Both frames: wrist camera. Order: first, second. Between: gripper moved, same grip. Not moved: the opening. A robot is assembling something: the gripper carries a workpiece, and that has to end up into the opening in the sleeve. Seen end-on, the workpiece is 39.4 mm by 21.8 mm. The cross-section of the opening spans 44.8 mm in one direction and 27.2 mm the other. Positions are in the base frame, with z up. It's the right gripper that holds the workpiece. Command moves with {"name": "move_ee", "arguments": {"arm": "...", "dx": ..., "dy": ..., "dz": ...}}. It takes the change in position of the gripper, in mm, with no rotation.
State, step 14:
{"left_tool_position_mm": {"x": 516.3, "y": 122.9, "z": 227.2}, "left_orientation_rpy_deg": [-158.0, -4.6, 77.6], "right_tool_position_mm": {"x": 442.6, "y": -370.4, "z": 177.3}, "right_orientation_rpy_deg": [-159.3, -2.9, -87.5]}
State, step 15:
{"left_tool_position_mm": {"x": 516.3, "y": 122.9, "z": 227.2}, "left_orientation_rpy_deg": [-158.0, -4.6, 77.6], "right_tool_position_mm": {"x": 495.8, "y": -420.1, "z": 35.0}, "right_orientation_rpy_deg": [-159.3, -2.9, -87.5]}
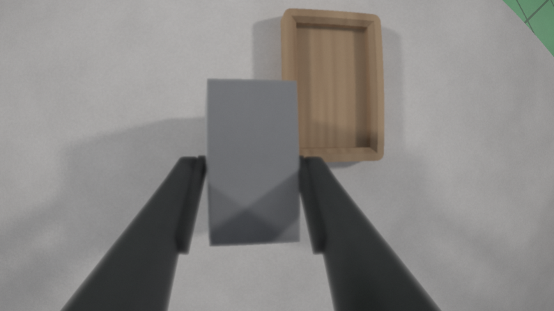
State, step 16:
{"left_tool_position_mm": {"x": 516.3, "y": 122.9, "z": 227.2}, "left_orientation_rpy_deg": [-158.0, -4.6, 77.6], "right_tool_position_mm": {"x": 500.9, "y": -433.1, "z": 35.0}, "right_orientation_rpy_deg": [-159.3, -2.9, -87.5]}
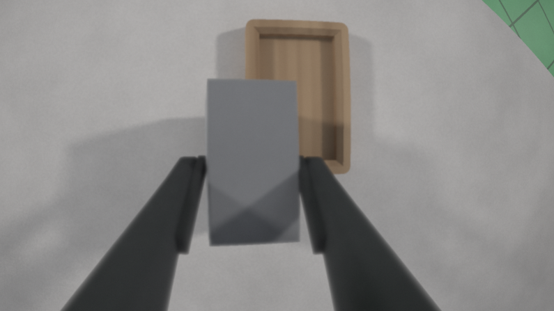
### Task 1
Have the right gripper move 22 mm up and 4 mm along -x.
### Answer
{"name": "move_ee", "arguments": {"arm": "right", "dx": -4.0, "dy": 0.0, "dz": 22.0}}
